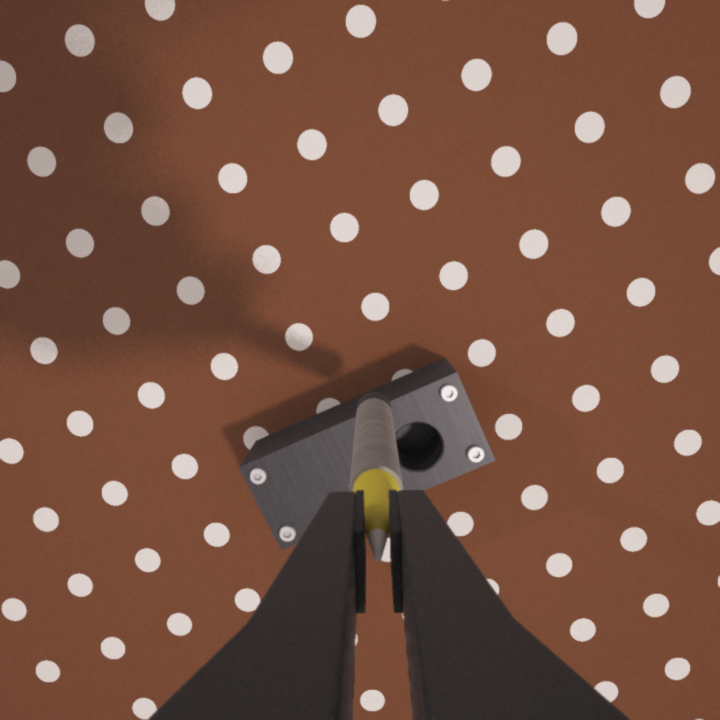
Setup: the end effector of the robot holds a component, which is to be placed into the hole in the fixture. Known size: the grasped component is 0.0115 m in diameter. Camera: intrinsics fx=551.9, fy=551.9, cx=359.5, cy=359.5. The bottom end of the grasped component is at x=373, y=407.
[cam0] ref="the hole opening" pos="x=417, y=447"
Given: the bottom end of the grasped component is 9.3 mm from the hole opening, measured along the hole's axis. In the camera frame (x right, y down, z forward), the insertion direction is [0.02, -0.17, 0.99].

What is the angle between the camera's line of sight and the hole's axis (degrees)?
19°
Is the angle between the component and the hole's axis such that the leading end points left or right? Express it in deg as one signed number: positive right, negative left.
0
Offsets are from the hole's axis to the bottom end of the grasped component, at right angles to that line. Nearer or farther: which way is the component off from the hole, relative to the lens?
Nearer
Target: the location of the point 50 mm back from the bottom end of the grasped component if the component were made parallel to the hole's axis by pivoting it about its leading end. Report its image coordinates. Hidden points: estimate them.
x=375, y=459
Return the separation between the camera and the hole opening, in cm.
20.1 cm
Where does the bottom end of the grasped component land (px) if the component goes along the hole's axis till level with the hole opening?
x=373, y=401
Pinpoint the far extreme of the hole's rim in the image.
x=421, y=470
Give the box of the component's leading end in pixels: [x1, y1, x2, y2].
[359, 394, 387, 421]
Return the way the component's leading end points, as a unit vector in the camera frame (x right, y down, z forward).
[0.02, -0.17, 0.99]
